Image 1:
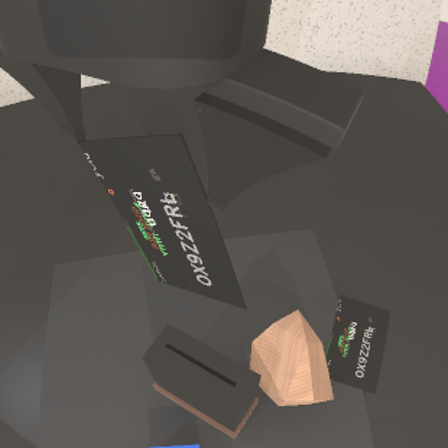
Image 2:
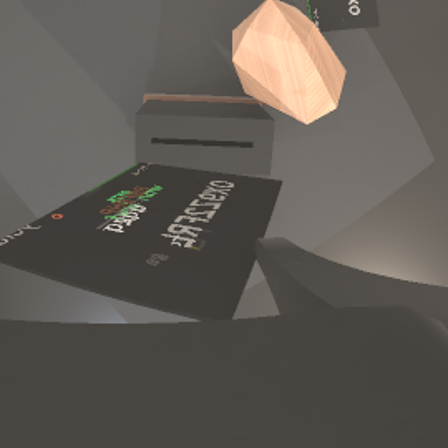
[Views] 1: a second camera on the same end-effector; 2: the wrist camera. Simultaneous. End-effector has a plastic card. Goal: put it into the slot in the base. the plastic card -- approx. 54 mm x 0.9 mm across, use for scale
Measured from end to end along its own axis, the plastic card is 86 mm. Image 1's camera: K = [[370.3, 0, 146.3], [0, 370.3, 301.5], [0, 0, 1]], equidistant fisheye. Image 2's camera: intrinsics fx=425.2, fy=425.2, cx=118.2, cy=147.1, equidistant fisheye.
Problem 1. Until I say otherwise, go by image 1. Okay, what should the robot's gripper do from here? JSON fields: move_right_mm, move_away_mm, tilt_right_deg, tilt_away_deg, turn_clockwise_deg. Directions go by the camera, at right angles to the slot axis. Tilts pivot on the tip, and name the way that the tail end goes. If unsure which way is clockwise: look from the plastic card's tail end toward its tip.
{"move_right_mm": -5.6, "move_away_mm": -5.7, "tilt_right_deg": 12, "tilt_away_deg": -12, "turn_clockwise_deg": 0}
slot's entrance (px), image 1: (200, 364)
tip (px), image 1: (199, 293)
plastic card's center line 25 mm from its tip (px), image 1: (181, 257)
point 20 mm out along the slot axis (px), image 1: (197, 353)
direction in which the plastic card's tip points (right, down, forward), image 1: [0.40, 0.62, 0.67]
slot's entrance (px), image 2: (202, 142)
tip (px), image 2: (208, 172)
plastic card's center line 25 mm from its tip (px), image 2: (187, 192)
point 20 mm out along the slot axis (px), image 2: (202, 152)
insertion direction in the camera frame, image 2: [0.17, -0.24, 0.95]
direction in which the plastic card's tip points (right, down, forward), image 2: [0.45, -0.20, 0.87]
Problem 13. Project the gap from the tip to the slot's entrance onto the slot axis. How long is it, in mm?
Unclear at this size: probably 71 to 97 mm. A closer look would help.
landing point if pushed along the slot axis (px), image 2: (203, 128)
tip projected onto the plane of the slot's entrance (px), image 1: (207, 355)
